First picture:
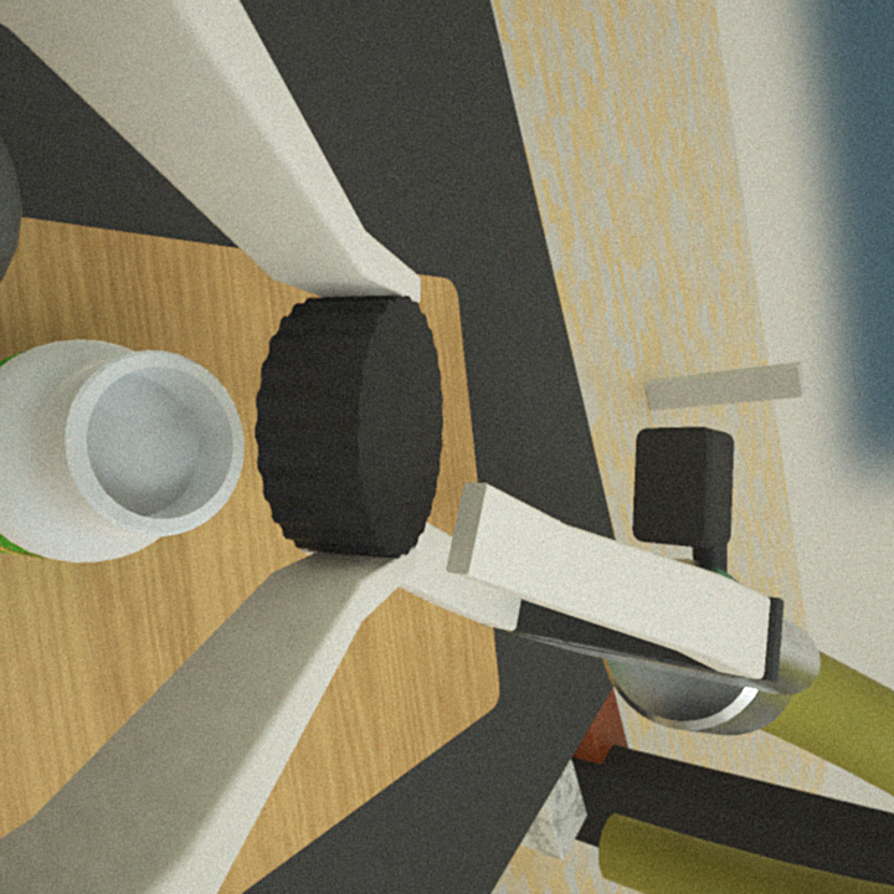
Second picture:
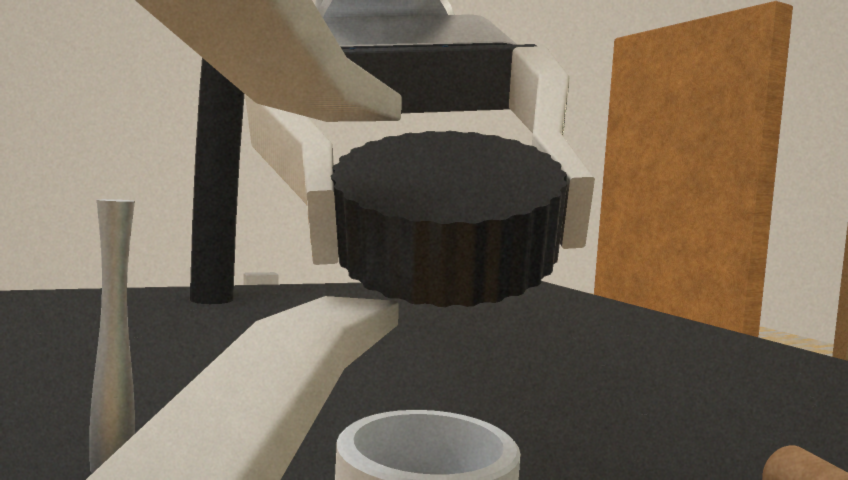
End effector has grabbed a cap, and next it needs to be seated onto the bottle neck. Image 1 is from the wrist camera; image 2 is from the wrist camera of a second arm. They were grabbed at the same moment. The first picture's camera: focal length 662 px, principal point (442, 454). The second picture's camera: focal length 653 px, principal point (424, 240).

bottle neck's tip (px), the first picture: (166, 442)
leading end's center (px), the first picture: (322, 425)
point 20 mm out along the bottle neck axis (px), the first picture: (210, 437)
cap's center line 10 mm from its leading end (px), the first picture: (366, 426)
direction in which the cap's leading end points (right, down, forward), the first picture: [-0.96, -0.04, 0.27]
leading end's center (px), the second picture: (446, 244)
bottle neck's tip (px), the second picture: (428, 440)
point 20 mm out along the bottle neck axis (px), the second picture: (433, 363)
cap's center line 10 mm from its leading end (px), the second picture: (447, 206)
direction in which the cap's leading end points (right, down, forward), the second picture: [0.00, 0.88, 0.48]
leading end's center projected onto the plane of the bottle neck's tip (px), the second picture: (434, 451)
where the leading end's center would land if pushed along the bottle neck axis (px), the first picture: (191, 440)
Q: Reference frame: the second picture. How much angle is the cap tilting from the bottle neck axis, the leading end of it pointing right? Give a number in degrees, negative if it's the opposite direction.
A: 2
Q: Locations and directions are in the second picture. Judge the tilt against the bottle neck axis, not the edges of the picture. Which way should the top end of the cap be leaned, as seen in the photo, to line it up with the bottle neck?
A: Right
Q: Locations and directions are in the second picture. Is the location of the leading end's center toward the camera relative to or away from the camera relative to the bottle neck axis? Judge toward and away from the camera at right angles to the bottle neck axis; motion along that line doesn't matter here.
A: toward
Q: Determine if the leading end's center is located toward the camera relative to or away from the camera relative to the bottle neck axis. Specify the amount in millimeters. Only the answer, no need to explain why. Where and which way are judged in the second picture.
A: toward, 6.6 mm
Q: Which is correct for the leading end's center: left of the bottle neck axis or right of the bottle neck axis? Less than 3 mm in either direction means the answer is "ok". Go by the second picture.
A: ok
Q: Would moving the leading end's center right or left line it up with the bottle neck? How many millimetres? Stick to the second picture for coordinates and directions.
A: left, 1.5 mm
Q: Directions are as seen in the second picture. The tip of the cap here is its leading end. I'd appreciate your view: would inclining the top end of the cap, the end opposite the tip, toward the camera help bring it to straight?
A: No
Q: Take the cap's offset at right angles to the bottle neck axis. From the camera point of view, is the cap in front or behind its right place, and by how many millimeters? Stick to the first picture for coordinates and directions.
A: Behind, 6.8 mm
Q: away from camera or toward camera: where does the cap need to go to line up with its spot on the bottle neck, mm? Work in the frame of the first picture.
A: toward camera, 6.8 mm
